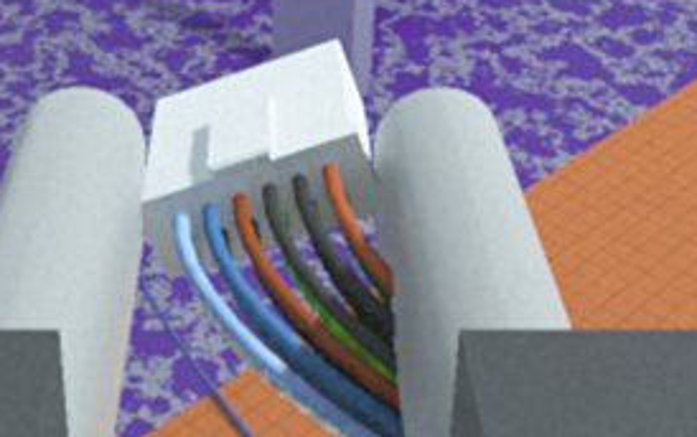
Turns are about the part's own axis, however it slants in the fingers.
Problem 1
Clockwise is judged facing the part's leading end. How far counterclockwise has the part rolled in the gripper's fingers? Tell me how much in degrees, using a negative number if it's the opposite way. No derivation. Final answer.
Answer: -20

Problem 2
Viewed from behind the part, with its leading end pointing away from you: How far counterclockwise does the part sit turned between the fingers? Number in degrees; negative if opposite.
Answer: +20
